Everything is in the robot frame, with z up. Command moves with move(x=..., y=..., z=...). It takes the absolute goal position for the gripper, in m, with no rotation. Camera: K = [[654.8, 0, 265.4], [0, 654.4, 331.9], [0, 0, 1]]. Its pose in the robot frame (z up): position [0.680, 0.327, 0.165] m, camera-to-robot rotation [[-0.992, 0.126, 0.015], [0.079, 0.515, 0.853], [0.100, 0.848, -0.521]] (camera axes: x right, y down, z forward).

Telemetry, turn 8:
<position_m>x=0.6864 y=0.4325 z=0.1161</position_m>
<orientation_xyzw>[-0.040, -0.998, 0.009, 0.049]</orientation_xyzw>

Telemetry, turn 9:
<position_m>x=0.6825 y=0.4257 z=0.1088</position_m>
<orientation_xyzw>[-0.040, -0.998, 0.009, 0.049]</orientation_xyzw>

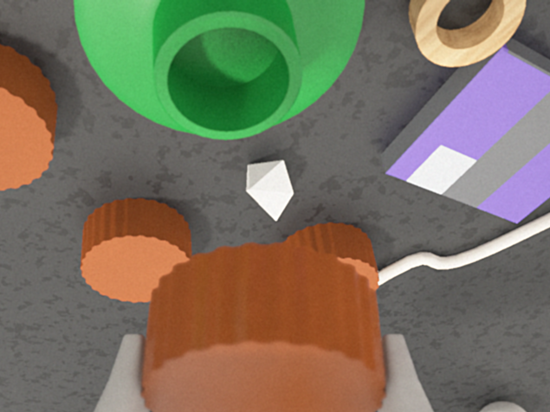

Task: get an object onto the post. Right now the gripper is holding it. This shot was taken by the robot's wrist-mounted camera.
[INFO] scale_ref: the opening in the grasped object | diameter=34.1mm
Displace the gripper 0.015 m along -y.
move(x=0.6825, y=0.4107, z=0.1088)
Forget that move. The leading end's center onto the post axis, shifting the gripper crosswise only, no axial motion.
move(x=0.6842, y=0.4240, z=0.1088)
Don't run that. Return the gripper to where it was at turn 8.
move(x=0.6864, y=0.4325, z=0.1161)
